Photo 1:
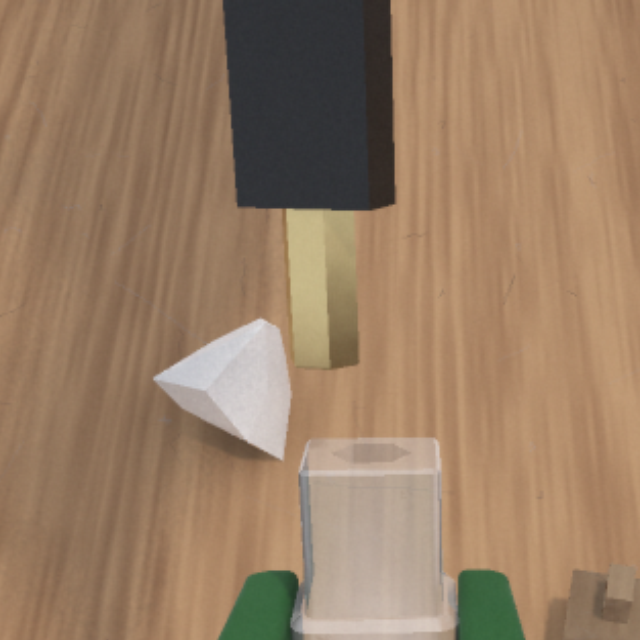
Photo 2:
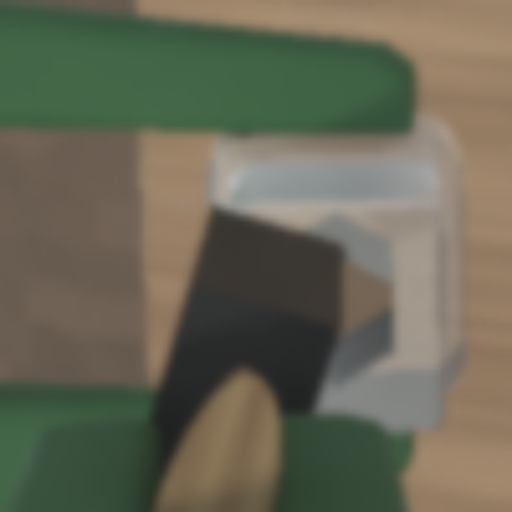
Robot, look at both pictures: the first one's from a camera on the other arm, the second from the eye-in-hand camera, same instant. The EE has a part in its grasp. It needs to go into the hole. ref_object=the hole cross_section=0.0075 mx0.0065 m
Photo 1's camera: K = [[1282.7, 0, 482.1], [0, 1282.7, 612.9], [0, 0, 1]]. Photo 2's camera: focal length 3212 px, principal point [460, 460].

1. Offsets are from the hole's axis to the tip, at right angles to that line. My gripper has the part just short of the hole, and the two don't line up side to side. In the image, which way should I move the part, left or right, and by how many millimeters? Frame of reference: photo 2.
Right, 4.0 mm
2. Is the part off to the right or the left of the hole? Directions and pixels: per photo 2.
It's off to the left.
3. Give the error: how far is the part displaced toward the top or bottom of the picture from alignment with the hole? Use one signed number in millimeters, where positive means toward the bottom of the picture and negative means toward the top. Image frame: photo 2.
-3.6 mm
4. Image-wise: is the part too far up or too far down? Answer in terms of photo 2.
Too far up
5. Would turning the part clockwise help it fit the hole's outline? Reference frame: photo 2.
No.
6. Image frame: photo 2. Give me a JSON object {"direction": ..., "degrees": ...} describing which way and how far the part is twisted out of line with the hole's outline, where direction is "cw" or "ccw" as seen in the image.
{"direction": "cw", "degrees": 18}
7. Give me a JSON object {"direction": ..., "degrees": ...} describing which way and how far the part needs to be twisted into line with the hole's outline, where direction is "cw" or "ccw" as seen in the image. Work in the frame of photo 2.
{"direction": "ccw", "degrees": 18}
